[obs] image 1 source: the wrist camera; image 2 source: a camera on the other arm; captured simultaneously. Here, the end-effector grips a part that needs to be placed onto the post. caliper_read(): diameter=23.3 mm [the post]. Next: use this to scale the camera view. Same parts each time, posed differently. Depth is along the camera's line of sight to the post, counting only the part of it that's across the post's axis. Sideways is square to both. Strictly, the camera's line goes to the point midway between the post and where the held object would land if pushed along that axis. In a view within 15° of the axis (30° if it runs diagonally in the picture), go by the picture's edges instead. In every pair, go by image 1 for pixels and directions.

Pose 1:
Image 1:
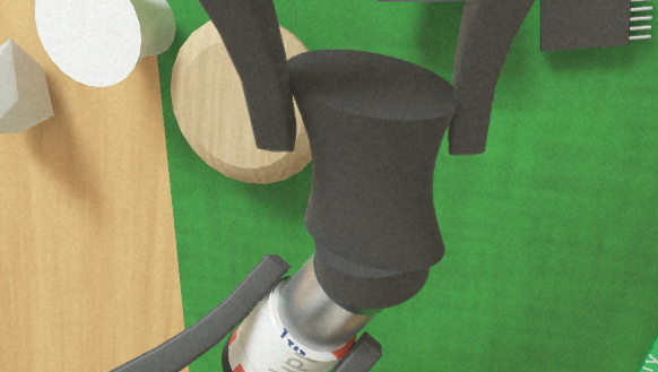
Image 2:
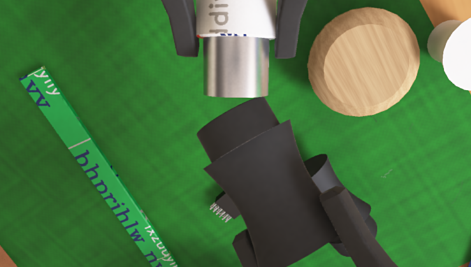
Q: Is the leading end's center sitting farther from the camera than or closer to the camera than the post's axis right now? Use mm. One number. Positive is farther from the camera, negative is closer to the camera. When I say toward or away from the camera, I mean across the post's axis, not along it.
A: 0

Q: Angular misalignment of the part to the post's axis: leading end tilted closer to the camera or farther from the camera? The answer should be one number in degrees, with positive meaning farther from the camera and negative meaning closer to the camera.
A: 19.1

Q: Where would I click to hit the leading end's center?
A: (374, 265)

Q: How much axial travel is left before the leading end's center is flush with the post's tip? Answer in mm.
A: 8 mm

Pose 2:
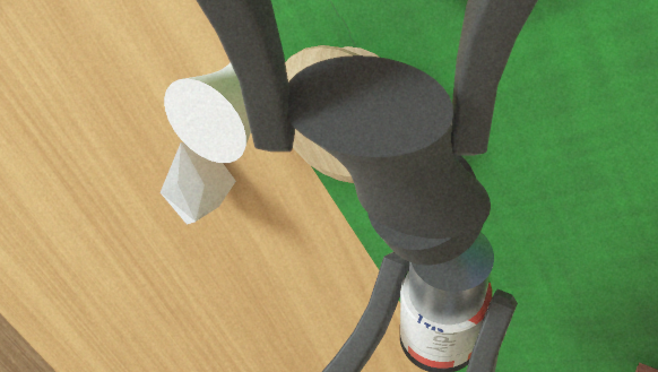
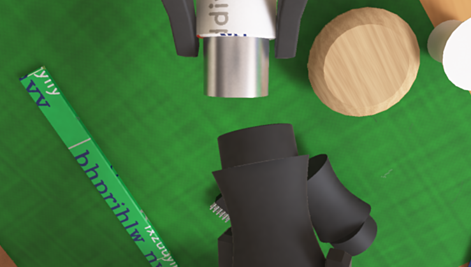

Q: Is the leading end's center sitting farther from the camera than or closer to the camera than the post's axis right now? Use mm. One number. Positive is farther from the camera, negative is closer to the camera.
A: 3

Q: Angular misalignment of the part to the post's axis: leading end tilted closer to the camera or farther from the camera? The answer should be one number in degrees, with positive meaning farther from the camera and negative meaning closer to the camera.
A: 14.8

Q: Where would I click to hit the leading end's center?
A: (432, 214)

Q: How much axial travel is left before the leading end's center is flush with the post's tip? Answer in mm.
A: 14 mm

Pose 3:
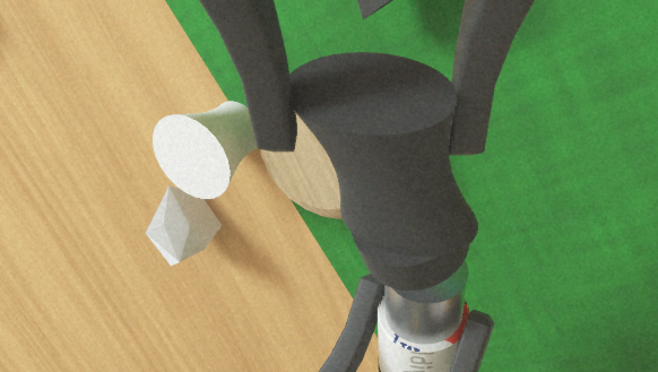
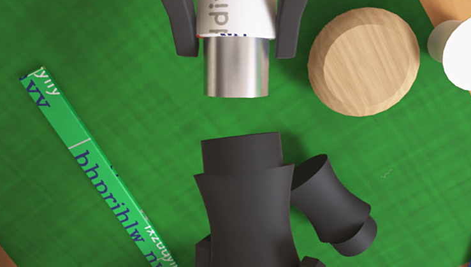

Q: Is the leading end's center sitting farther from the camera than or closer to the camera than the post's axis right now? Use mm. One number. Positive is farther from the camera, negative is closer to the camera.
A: -3

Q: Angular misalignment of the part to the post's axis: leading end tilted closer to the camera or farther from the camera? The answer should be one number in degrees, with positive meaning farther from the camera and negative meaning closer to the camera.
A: 9.3

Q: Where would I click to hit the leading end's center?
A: (415, 243)

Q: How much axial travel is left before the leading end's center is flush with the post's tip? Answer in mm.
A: 14 mm

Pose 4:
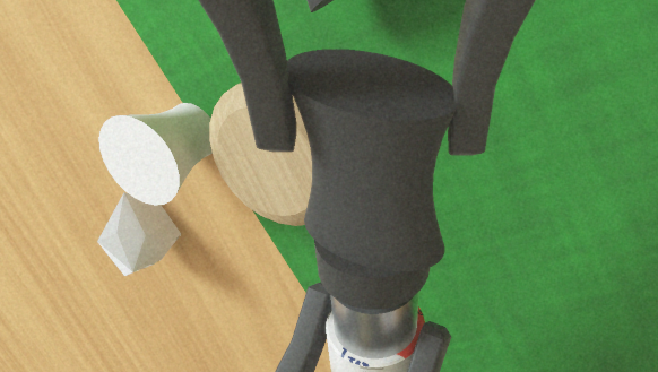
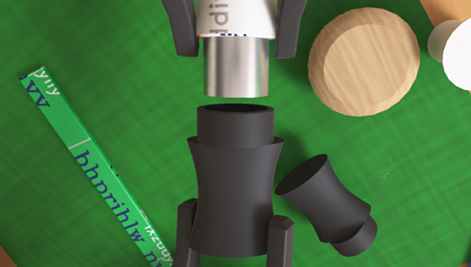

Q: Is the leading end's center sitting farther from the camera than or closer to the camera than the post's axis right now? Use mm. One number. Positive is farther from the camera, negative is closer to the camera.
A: 0

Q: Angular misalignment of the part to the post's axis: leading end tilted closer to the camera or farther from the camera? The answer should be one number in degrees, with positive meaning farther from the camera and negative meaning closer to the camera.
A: 0.0

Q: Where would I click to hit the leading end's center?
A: (374, 265)

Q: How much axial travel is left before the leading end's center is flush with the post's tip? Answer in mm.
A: 5 mm

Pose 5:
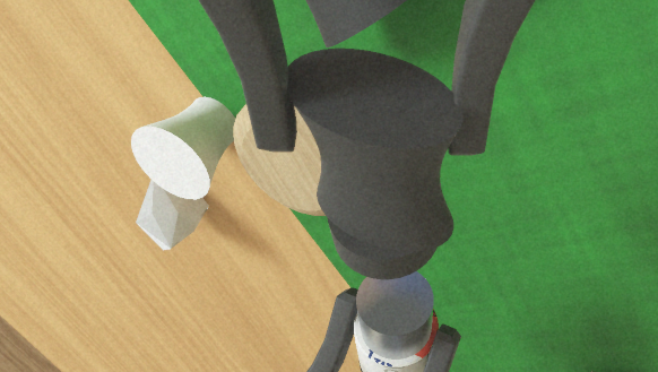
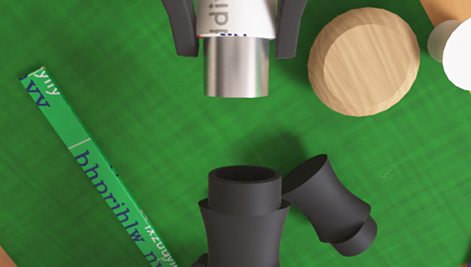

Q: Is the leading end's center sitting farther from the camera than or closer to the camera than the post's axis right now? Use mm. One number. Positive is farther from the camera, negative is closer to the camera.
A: 5

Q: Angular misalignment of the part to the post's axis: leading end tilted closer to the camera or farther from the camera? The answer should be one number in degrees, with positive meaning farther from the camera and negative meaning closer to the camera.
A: 3.2

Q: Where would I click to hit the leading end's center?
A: (386, 231)

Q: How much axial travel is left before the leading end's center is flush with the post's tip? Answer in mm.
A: 31 mm
